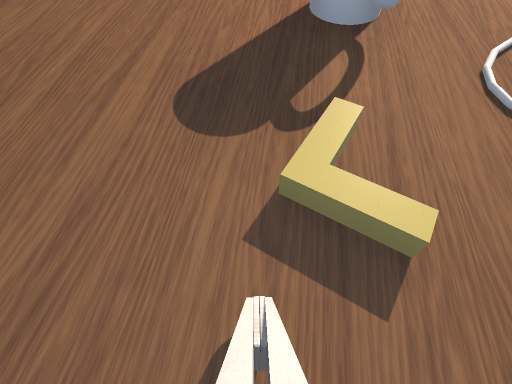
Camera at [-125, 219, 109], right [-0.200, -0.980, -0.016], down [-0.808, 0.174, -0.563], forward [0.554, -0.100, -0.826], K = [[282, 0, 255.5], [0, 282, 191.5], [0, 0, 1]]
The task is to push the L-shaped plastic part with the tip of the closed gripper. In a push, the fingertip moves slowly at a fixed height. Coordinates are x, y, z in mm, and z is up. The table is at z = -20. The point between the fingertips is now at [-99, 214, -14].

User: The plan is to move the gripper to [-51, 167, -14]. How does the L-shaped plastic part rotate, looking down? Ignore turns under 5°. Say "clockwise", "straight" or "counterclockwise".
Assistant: straight
